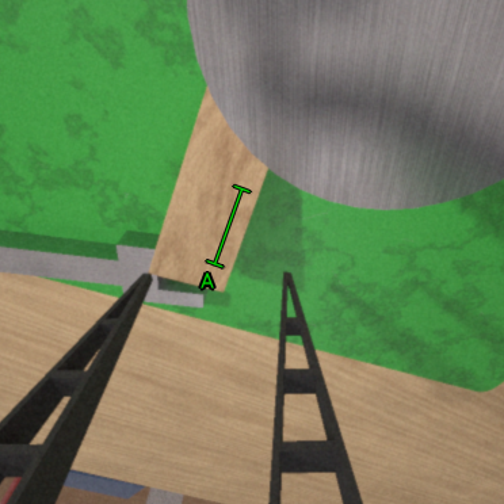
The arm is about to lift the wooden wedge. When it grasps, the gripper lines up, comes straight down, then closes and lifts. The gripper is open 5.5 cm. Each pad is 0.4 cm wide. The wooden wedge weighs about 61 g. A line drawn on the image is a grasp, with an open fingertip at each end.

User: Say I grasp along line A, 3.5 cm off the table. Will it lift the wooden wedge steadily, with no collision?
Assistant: No.
